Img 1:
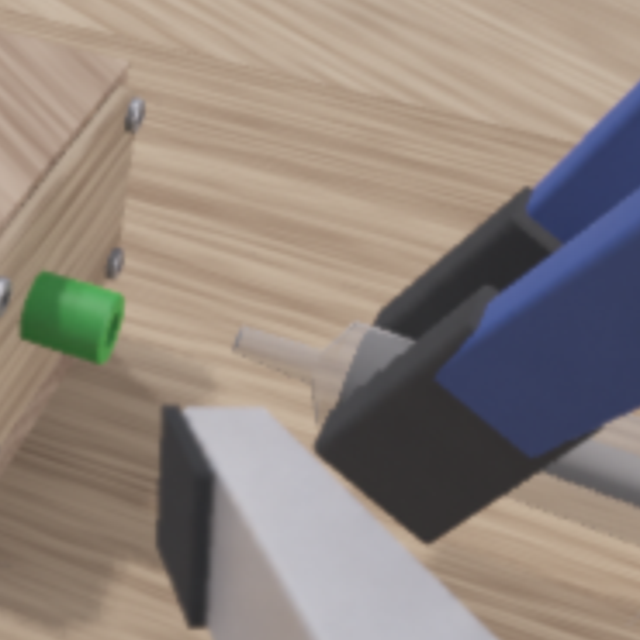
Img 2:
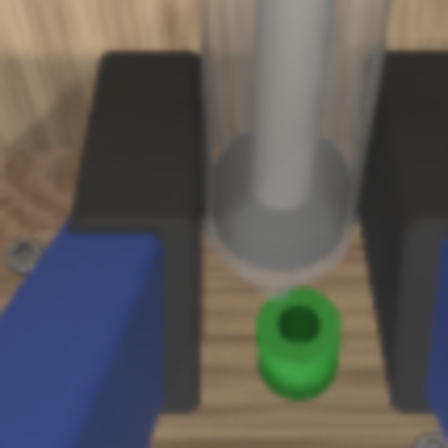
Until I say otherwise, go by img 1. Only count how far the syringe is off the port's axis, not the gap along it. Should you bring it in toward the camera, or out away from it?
In toward the camera
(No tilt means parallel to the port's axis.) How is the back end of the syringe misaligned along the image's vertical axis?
Tilted down
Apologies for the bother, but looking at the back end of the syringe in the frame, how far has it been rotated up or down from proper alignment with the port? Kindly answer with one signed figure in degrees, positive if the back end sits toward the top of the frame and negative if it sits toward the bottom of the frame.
-2.7°
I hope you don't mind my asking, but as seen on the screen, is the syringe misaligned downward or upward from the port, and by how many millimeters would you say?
Upward, 4.3 mm
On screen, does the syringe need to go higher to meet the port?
No
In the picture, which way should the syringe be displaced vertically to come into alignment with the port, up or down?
Down
